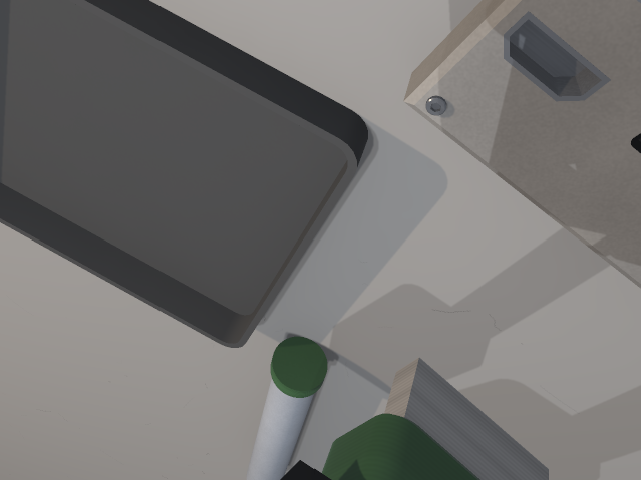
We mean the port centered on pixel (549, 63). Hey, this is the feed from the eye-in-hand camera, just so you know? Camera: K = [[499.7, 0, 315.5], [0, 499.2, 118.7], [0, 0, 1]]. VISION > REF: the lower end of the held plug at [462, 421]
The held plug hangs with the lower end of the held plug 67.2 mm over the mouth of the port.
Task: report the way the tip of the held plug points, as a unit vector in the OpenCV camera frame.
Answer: [0.37, -0.38, 0.85]
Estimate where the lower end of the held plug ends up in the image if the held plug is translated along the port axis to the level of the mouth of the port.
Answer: [473, 132]
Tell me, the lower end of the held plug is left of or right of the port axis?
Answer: left
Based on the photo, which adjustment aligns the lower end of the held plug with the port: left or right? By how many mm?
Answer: right, 16.5 mm
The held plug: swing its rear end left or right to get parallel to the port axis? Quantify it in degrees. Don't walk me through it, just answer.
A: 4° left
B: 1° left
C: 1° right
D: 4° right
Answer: D
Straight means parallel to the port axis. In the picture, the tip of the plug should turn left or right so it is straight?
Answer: left
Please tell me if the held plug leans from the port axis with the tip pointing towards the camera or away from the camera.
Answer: away
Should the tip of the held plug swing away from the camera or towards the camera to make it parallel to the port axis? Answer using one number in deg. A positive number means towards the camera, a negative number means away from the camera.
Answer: 8
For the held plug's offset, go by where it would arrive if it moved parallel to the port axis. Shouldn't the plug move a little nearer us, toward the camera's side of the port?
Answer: Yes
